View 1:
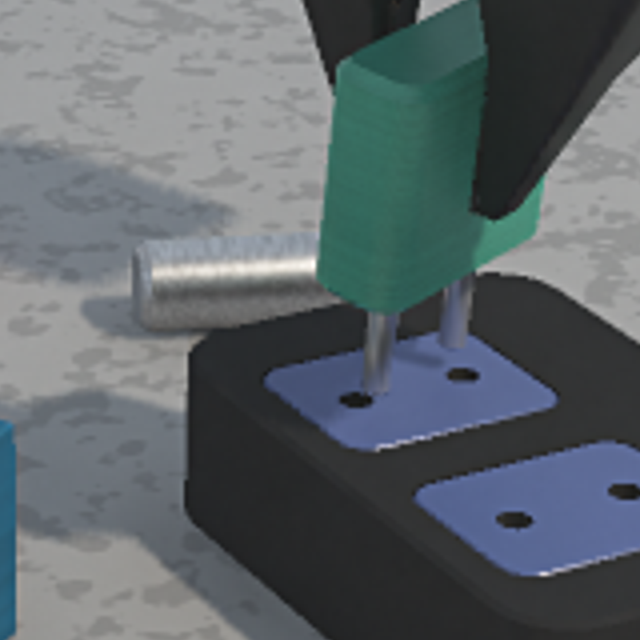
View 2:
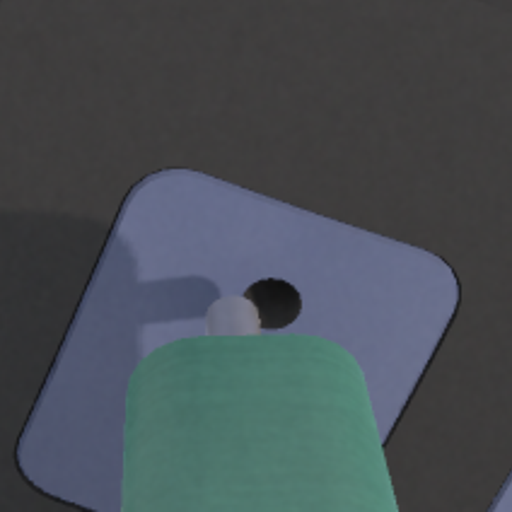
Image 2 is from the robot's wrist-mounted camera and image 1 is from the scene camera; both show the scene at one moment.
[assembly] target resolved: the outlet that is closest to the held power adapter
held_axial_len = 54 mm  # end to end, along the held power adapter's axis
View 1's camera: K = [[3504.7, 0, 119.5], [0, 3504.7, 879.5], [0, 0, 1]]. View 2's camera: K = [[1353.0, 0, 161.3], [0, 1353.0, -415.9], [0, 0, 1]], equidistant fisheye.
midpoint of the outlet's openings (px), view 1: (410, 387)
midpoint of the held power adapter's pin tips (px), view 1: (413, 366)
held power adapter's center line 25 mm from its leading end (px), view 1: (432, 218)
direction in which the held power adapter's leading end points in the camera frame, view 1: [-0.06, 0.77, 0.63]
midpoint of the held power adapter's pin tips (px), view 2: (229, 404)
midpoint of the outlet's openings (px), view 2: (230, 387)
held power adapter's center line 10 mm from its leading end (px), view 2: (235, 471)
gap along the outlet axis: 3 mm
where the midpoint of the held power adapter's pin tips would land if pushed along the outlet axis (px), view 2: (231, 384)
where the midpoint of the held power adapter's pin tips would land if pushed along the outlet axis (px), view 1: (412, 387)
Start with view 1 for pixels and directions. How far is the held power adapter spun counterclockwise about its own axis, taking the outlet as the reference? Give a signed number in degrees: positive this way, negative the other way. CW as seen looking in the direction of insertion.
21
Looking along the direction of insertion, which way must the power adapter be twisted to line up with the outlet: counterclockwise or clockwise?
clockwise
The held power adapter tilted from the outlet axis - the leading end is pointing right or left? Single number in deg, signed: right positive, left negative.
-3
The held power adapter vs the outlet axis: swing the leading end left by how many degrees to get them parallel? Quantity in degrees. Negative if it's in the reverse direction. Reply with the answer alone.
-3
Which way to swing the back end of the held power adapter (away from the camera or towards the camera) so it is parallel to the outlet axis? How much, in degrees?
5 deg away
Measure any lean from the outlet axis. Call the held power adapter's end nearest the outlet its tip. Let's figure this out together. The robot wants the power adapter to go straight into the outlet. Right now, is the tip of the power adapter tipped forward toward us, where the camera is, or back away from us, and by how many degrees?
Back away from us, 5 degrees.
